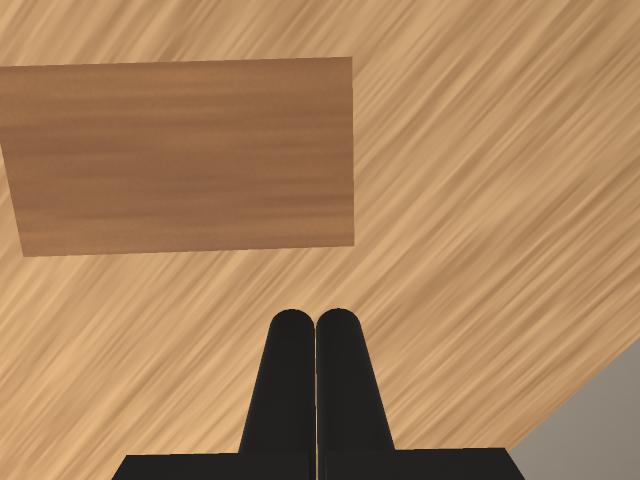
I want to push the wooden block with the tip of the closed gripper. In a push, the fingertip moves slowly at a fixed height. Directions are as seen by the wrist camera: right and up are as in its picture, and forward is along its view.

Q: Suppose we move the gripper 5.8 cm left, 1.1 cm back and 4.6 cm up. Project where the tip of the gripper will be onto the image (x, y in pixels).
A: [87, 165]

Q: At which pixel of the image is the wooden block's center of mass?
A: [207, 159]

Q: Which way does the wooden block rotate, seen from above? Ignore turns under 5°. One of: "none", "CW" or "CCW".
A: CW
